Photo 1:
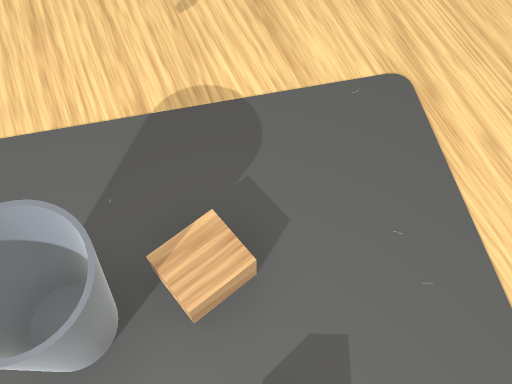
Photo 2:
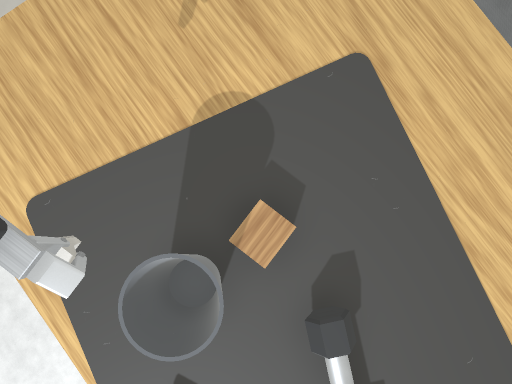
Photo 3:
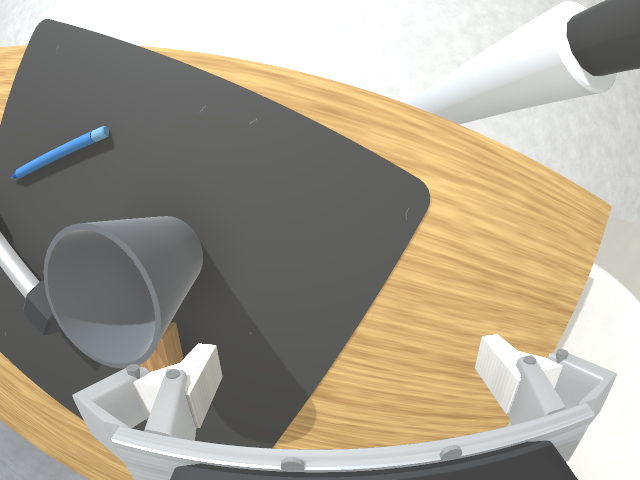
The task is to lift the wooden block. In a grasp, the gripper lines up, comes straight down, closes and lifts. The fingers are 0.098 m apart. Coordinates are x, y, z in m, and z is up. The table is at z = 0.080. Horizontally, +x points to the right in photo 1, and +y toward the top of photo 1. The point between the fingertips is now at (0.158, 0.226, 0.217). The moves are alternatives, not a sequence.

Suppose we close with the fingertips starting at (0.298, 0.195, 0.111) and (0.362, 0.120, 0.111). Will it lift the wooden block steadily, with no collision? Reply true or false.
false

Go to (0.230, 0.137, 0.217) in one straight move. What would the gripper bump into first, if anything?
Nothing

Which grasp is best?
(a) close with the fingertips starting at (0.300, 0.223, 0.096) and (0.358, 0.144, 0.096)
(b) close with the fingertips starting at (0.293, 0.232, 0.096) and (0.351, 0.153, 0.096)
(a)

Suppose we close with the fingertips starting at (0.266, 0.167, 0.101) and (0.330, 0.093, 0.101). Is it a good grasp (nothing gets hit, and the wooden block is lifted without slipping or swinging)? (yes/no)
no

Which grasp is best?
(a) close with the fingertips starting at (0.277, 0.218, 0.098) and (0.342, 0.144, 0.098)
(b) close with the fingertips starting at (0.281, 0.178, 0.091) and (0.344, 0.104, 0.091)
(b)

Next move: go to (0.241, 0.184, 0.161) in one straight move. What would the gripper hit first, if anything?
The cup

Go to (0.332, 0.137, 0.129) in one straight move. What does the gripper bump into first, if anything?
The cup

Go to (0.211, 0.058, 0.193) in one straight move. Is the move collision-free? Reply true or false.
true

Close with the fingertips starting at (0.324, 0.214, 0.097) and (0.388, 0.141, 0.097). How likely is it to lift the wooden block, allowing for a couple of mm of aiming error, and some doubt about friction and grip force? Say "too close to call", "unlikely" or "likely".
too close to call

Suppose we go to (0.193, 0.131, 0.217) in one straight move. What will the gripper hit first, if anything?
Nothing
